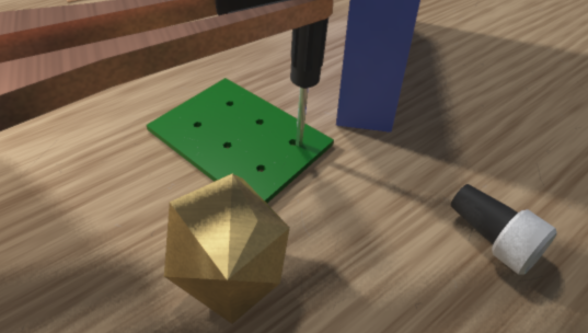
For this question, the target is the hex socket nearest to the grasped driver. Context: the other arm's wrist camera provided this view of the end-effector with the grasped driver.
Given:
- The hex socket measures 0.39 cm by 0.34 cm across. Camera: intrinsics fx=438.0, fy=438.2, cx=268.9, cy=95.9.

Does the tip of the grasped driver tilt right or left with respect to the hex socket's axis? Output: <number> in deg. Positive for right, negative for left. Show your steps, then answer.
Tip at [299, 143]
50 mm back along its center line: [308, 38]
If it were straight, that would be at [303, 33]
The difference has a component of 4.8 px right
At about 3.12 px/mm, that's 4.8 / 3.12 = 1.5 mm
Its back end leans asin(1.5 / 50) = 2° that way, so its tip points left
Answer: -2
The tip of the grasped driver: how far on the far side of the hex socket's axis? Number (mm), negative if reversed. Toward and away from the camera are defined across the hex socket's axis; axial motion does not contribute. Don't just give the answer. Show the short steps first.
Tip at [299, 143], hex socket at [293, 142]
Gap along the axis ≈ 0.2 mm
Pushed straight in, it lands at [299, 144]
Its miss has a component of 1.7 px toward the camera
Scale that way ≈ 1.77 px/mm
Offset = 1.7 / 1.77 = 1.0 mm
Answer: -1.0
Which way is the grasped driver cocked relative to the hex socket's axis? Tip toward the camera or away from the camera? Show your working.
If it were straight, the grasped driver would be seen about 46° from end-on
It's seen about 42° from end-on
Its back end leans 46 - 42 = 4° toward the camera, so its tip points away from the camera
Answer: Away
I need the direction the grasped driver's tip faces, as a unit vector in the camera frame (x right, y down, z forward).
[-0.02, 0.74, 0.67]
